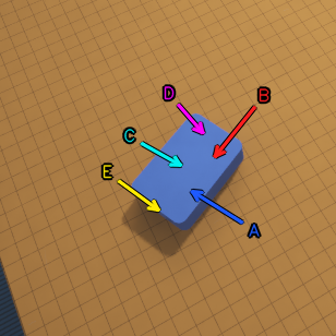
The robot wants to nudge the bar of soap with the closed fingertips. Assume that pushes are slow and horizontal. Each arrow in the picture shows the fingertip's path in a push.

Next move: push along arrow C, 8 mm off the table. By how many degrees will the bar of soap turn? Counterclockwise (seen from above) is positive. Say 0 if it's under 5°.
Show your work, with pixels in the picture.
The push goes from (142, 143) to (180, 165).
In the picture, it goes mostly right.
The center of mass is at (190, 170).
The push's line passes through the center of mass.
Pushing right, through the center of mass, slides it with almost no turn.
Answer: 0
